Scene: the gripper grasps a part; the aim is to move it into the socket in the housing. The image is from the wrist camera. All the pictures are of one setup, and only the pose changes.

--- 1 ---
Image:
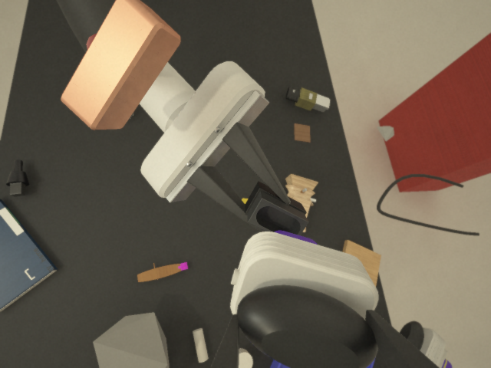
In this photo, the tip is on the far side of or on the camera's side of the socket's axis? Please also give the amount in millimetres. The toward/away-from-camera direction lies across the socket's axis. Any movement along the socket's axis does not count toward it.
7 mm to the far side
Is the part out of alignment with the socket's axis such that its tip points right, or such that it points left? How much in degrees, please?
5 degrees right
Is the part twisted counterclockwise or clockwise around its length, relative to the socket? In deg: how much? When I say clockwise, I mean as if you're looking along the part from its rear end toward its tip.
13 degrees counterclockwise
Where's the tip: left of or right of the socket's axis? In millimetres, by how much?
4 mm right
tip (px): (292, 243)
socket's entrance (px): (278, 222)
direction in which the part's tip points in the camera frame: [0.07, -0.29, 0.95]

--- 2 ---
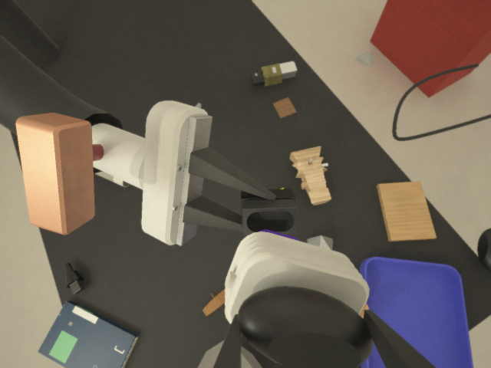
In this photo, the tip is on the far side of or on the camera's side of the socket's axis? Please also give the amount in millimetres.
5 mm to the far side
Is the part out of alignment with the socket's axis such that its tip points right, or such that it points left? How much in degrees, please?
3 degrees left
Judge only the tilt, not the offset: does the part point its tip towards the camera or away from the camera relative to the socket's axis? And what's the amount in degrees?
1 degree towards
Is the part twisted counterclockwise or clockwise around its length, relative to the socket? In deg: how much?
21 degrees clockwise
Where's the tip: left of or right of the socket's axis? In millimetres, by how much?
1 mm right
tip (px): (277, 242)
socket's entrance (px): (270, 221)
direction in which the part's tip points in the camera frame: [-0.08, -0.30, 0.95]

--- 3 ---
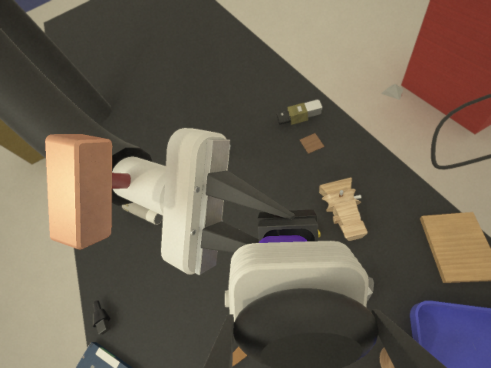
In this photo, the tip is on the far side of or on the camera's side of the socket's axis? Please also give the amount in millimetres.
2 mm to the far side
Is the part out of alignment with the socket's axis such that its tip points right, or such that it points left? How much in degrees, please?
7 degrees left
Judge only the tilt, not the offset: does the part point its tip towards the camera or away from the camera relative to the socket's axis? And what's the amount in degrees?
10 degrees towards
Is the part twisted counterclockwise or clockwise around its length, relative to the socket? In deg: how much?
3 degrees clockwise
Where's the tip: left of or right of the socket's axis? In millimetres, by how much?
4 mm left
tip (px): (282, 245)
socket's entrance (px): (288, 241)
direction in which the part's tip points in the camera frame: [-0.02, -0.27, 0.96]

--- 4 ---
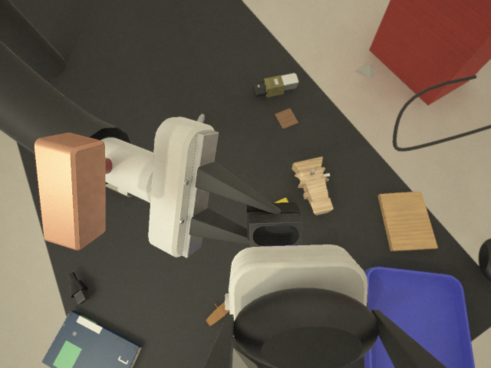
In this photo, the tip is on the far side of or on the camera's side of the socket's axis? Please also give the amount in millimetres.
2 mm to the far side
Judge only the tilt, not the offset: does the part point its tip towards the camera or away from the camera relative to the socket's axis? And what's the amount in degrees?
6 degrees away
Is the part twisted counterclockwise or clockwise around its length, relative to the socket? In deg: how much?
0 degrees
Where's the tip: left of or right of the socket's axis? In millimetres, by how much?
1 mm right
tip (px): (282, 255)
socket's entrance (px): (275, 236)
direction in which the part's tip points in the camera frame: [-0.01, -0.16, 0.99]

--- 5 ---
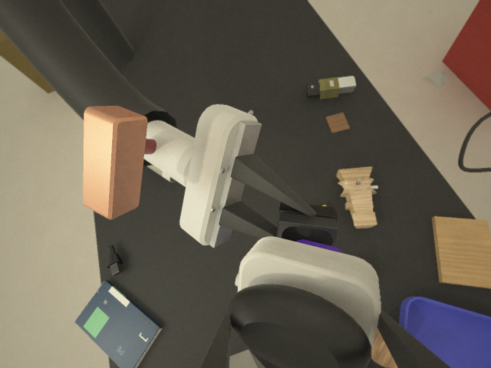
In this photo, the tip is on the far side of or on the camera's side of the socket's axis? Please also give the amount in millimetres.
4 mm to the far side
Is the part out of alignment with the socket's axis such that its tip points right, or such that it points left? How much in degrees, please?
12 degrees right
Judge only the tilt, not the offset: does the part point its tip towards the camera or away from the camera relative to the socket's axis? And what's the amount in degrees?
3 degrees away
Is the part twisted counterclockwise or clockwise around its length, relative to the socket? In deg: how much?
1 degree clockwise
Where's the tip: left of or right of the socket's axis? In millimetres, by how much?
6 mm right
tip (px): (317, 253)
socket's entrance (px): (306, 239)
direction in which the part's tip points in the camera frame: [0.38, -0.21, 0.90]

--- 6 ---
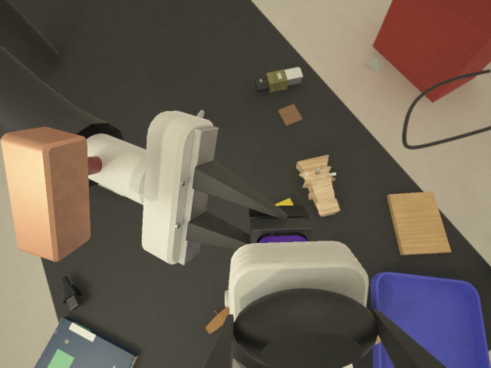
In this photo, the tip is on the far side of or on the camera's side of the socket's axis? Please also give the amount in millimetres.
0 mm
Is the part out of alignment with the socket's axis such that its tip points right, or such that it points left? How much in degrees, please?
0 degrees
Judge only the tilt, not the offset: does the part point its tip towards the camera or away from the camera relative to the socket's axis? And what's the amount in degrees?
0 degrees
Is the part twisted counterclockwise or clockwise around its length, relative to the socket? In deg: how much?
0 degrees
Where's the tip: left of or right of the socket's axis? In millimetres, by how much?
0 mm
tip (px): (282, 245)
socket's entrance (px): (282, 243)
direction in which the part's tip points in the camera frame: [-0.02, -0.27, 0.96]
